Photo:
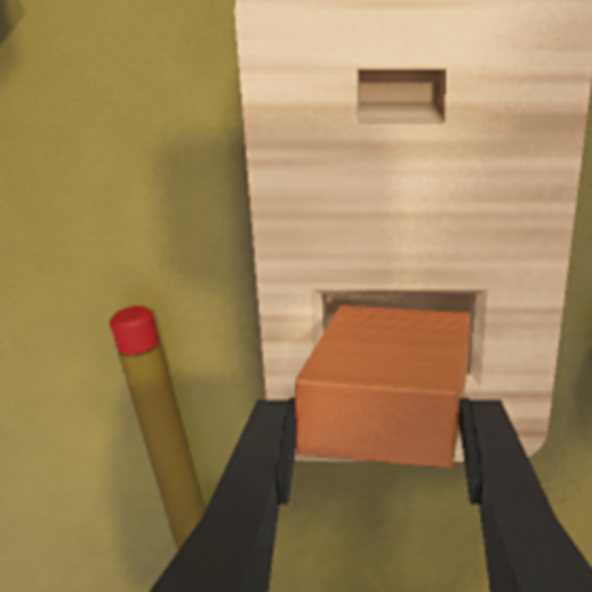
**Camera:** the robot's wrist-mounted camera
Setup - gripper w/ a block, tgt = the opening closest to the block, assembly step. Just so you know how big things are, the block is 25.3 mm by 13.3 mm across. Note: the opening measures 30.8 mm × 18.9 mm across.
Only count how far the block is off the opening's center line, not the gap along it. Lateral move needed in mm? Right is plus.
-1.2 mm
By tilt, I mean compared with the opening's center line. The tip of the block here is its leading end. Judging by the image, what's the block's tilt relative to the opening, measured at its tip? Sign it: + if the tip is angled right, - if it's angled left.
8°
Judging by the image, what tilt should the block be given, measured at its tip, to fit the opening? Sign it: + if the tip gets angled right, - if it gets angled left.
-8°
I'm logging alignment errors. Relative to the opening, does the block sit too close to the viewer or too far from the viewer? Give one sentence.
It sits too close to the viewer.
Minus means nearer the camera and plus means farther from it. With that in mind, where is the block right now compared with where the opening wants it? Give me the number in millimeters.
-2.7 mm
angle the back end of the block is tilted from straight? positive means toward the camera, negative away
+8°
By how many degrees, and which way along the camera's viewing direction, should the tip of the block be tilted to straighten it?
8° toward the camera
